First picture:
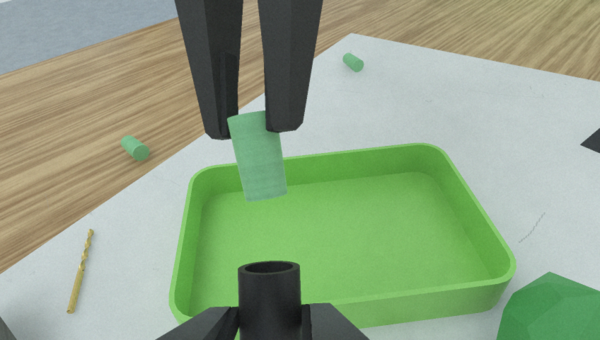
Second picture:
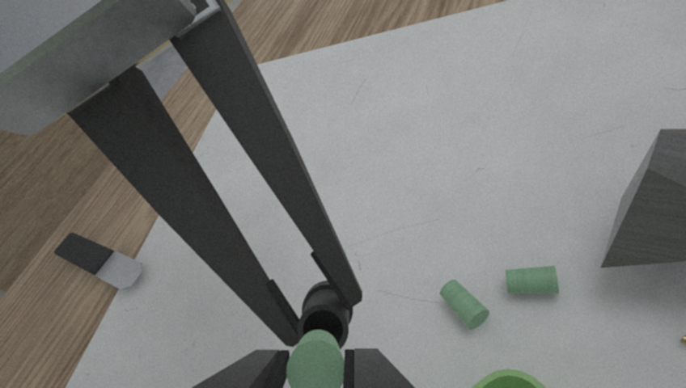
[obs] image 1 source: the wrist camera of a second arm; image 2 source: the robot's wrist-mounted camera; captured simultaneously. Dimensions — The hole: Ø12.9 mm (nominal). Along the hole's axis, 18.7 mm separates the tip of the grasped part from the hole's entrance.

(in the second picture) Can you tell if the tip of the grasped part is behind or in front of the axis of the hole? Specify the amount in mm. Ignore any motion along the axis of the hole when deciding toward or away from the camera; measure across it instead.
0 mm

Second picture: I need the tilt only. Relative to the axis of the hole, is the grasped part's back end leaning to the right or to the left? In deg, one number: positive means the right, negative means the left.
+1

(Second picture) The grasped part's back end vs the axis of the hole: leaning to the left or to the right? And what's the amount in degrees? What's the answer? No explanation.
right, 1 degree

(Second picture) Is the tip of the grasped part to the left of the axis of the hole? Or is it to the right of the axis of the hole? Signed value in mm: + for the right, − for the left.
0

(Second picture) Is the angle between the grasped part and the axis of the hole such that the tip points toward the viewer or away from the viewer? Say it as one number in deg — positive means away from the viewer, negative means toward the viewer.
+10

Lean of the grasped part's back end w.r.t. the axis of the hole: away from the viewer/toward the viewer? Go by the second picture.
toward
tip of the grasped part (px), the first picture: (266, 196)
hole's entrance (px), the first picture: (269, 267)
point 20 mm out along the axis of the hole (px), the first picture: (266, 191)
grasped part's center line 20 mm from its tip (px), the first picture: (253, 123)
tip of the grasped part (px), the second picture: (318, 351)
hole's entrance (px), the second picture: (322, 330)
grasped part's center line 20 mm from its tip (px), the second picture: (316, 368)
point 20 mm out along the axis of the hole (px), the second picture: (317, 353)
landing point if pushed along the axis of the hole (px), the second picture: (322, 330)
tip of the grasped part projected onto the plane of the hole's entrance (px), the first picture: (269, 267)

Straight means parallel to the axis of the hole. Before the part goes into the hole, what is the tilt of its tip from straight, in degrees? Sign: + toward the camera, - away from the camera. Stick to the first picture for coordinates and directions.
-5°

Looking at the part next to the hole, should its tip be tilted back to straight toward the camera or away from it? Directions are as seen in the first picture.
Its tip should be tilted back toward the camera.
